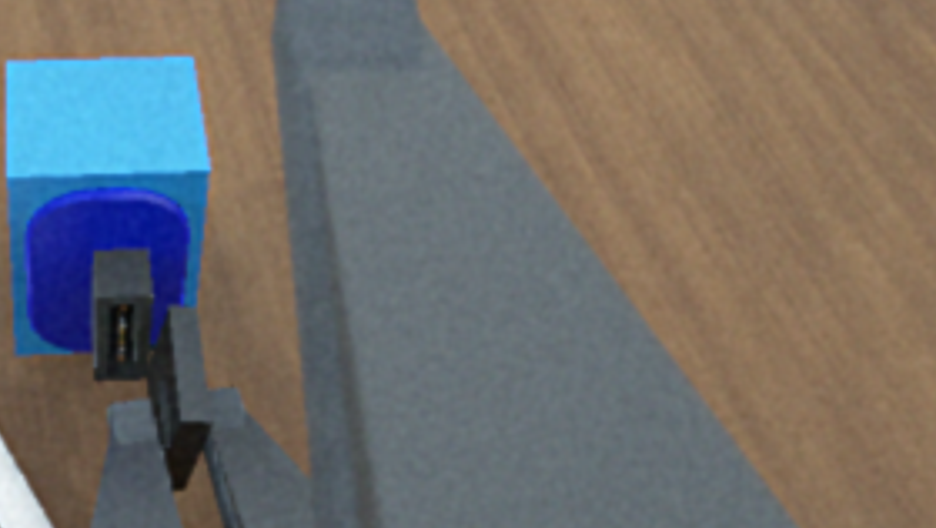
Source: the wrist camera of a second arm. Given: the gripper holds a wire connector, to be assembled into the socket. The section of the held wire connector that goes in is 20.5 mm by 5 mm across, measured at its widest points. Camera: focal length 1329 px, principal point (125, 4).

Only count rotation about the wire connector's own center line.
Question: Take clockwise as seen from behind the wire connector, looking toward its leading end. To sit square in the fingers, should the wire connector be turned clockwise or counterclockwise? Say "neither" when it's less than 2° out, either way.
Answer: counterclockwise
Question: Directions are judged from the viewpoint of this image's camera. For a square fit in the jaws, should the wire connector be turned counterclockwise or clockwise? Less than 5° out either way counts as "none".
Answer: counterclockwise
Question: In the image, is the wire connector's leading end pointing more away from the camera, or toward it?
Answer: away
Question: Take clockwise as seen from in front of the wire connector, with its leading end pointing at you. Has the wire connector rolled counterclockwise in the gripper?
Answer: yes
